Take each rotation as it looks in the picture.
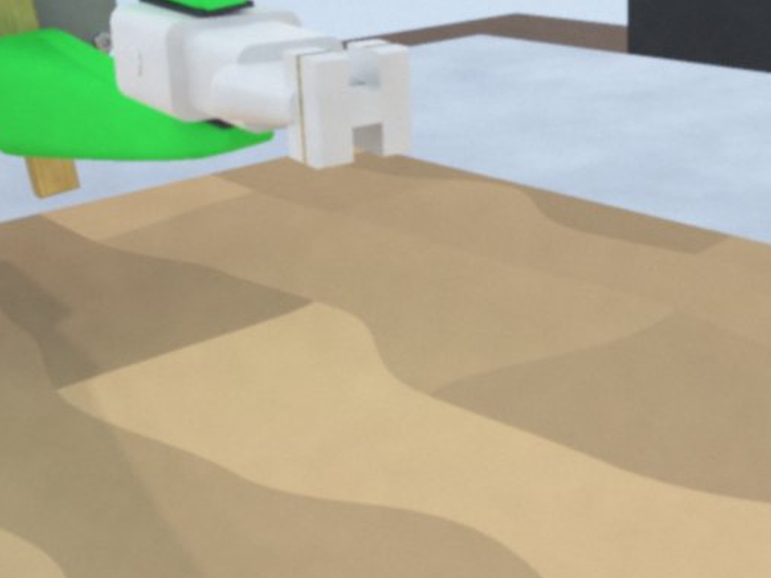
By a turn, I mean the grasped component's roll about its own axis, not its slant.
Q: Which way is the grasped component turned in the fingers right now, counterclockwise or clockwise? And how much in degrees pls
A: 7° clockwise
